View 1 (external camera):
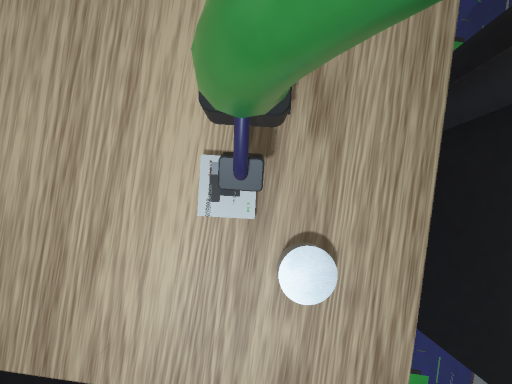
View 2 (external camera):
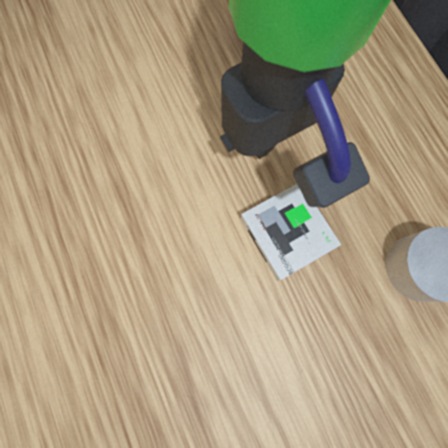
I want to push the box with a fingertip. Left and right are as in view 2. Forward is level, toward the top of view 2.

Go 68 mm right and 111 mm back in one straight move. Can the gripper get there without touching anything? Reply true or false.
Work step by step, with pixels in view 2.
Path of the gripper's tip: (261, 155) to (331, 255)
Height above the table: 11 mm to 11 mm
After 46 mm, a finger hits the box at (296, 184).
Answer: false
